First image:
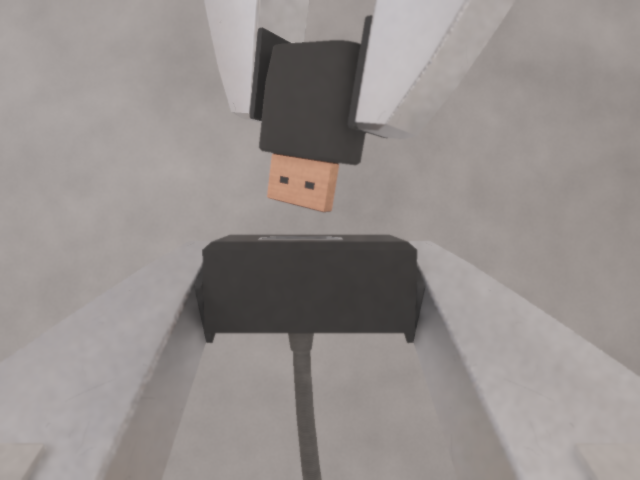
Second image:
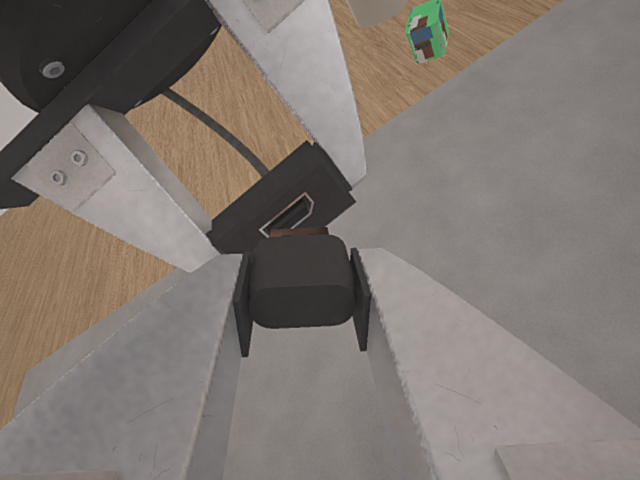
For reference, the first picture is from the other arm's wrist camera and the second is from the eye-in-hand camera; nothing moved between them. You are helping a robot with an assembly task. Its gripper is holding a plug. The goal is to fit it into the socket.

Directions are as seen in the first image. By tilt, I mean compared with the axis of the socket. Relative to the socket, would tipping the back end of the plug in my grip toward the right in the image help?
No

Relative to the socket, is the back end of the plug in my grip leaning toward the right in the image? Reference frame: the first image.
Yes

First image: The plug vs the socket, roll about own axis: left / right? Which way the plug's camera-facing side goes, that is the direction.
left

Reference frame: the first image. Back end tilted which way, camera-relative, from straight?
Toward the camera.

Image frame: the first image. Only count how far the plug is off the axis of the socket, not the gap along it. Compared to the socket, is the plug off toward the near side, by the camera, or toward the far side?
Toward the far side, 2.3 mm.
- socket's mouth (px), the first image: [300, 238]
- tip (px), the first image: [300, 204]
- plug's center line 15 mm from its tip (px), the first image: [311, 125]
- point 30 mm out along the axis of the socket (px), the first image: [300, 74]
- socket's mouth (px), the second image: [289, 218]
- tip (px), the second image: [299, 235]
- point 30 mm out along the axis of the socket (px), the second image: [318, 287]
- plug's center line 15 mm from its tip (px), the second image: [301, 269]
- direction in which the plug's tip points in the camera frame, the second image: [-0.04, -0.49, 0.87]
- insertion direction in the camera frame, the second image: [-0.24, -0.49, 0.84]
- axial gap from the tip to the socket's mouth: 6.3 mm
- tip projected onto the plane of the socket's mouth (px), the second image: [294, 224]
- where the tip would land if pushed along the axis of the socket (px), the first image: [300, 236]
